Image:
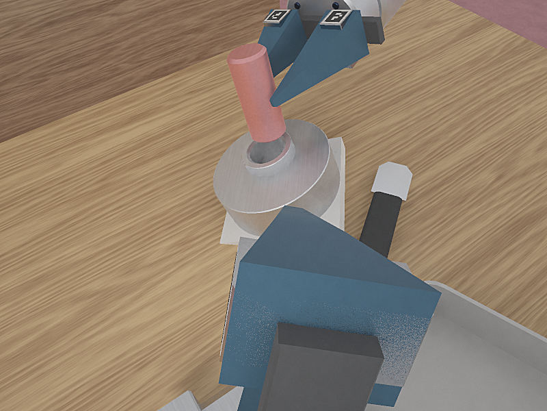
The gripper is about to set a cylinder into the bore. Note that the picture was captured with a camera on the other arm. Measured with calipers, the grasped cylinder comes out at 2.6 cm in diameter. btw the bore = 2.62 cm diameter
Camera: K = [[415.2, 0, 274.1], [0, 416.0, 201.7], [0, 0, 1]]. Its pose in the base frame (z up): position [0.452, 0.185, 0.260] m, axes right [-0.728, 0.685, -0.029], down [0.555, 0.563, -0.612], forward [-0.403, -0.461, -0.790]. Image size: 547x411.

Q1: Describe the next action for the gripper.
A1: Swing the cylinder's tail end 9° left and 5° towards the camera, pivoting on its tip. Shift the cylinder 6.7 mm left and 8.2 mm towards the camera. Then push it straight in.
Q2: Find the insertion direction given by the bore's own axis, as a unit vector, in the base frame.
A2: [-0.21, 0.25, -0.95]
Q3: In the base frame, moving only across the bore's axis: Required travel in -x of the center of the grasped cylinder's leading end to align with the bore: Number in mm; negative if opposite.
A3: -9.4
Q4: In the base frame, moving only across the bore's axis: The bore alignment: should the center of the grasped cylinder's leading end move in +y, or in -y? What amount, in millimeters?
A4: +y, 4.8 mm
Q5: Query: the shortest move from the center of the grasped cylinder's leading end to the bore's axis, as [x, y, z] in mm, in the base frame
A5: [9.4, 4.8, -0.8]
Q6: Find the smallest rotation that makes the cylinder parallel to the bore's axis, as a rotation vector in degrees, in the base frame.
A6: [-1, 10, 3]
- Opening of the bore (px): (265, 148)
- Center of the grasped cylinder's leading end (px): (269, 133)
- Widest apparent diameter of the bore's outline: 37 px
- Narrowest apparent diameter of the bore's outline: 23 px
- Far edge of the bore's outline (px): (260, 137)
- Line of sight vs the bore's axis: 51°
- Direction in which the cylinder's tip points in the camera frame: [0.23, 0.72, 0.65]
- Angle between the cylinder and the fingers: 80°
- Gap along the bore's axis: 3.6 mm
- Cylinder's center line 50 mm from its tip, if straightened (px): (240, 76)
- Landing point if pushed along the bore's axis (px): (270, 137)
